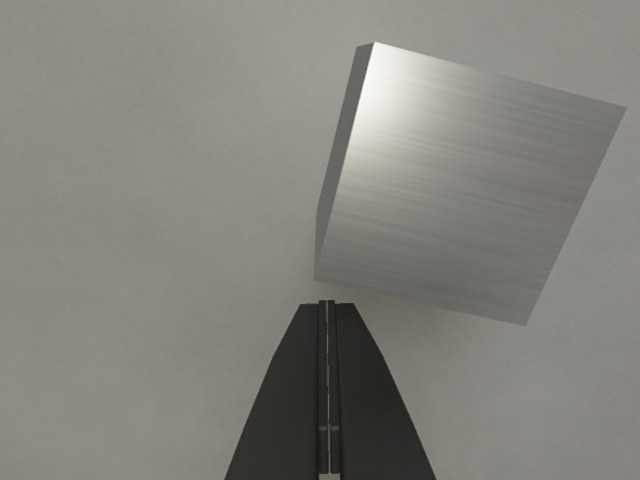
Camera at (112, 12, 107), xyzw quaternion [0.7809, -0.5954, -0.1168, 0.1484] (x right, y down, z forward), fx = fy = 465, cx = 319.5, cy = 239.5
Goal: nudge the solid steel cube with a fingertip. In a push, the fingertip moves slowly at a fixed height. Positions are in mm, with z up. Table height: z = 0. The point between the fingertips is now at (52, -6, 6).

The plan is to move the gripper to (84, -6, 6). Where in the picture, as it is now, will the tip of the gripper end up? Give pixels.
(366, 204)

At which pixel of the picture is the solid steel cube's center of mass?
(432, 172)

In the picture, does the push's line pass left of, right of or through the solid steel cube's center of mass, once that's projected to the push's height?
Left of it

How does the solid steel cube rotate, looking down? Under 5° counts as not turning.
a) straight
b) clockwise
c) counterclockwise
b

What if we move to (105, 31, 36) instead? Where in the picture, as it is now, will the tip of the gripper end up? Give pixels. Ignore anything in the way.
(180, 65)

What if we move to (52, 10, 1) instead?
(266, 295)
